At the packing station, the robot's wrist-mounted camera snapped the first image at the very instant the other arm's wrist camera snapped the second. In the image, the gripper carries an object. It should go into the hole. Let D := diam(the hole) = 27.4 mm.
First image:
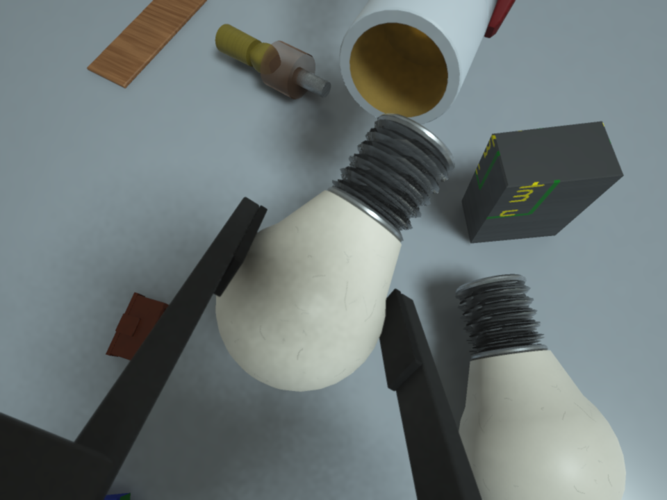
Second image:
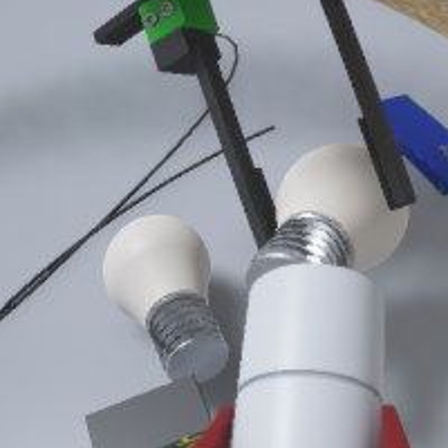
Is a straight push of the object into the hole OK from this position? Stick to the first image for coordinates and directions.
Not yet. Tilt the object's tail end 8 degrees right and 27 degrees toward the camera, pivoting on its leading end. Move the object 13 mm left and 9 mm toward the camera. Then guide it straight in.
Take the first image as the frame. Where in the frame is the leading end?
(416, 141)
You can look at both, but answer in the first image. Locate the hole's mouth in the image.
(396, 74)
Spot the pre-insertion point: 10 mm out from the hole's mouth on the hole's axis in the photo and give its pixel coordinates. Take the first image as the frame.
(383, 98)
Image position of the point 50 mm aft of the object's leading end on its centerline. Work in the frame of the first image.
(312, 288)
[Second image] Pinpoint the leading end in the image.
(283, 293)
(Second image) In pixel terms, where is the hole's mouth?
(317, 300)
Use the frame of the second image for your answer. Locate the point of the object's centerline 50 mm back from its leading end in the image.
(338, 215)
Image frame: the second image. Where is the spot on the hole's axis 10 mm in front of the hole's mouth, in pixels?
(319, 267)
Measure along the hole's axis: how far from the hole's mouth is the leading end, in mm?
9 mm
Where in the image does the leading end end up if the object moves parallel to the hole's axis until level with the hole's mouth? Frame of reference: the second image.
(280, 322)
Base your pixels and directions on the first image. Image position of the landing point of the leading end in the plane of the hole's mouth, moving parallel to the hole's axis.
(427, 120)
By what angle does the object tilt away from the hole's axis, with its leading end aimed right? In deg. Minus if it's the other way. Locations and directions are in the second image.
-17
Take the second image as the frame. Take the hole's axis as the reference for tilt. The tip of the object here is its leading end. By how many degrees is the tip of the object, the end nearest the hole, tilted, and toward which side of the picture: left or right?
17° to the left
